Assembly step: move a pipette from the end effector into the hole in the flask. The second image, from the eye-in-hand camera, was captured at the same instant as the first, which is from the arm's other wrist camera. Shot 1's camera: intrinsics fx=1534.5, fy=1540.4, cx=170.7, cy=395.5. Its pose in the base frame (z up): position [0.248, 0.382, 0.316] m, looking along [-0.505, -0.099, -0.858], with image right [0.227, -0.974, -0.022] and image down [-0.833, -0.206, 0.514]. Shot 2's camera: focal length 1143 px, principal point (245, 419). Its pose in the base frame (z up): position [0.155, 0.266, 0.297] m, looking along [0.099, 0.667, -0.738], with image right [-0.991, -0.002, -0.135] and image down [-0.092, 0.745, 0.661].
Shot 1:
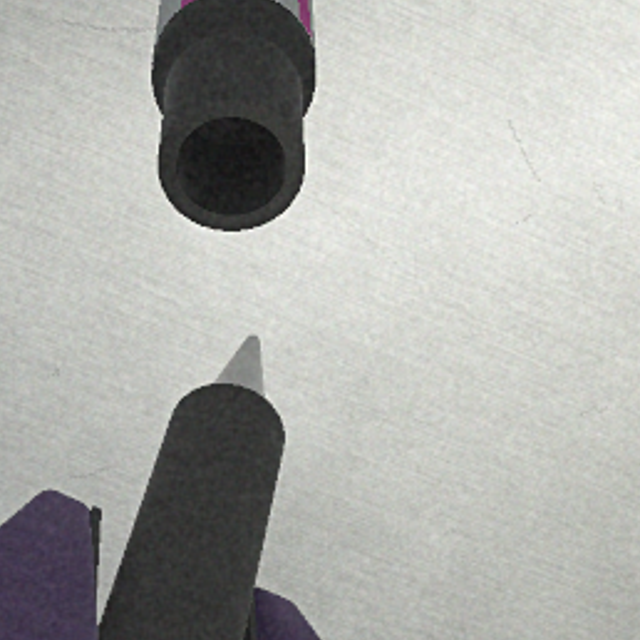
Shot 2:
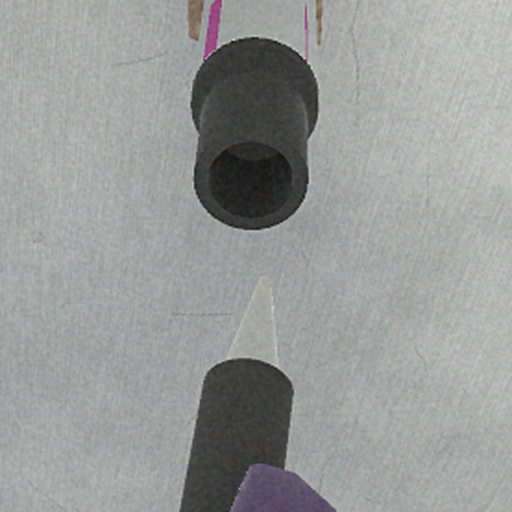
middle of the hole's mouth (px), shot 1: (231, 167)
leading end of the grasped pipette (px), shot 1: (252, 340)
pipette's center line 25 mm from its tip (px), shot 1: (219, 460)
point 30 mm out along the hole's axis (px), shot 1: (227, 297)
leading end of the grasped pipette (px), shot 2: (264, 280)
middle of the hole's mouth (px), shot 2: (250, 180)
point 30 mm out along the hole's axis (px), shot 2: (245, 288)
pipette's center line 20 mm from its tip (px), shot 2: (248, 388)
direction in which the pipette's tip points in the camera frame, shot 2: [0.12, -0.77, 0.63]
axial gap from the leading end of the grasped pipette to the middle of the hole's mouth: 33.1 mm
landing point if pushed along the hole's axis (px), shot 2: (268, 160)
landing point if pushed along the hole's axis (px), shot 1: (253, 192)
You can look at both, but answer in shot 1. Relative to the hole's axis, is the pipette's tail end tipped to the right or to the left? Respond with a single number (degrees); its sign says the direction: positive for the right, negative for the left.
-7
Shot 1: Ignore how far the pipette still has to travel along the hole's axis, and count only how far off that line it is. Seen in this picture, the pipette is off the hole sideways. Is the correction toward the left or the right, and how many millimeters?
Toward the left, 2.9 mm
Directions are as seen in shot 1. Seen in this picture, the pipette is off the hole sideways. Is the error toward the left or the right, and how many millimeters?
Toward the right, 2.9 mm
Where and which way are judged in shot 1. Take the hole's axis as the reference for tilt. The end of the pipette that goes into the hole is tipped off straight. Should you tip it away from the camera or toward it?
toward
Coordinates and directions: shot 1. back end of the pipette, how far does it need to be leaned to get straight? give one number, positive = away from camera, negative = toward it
+7°
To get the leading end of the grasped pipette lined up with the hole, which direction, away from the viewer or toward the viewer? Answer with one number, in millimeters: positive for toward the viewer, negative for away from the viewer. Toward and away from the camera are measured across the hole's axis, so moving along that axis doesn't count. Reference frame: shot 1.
+3.6
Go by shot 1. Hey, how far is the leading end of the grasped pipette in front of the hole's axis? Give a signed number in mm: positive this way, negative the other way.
-3.6
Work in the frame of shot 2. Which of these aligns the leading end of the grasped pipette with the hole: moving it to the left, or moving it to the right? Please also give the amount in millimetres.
2.7 mm left
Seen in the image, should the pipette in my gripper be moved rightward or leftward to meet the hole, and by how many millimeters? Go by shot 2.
Leftward, 2.7 mm
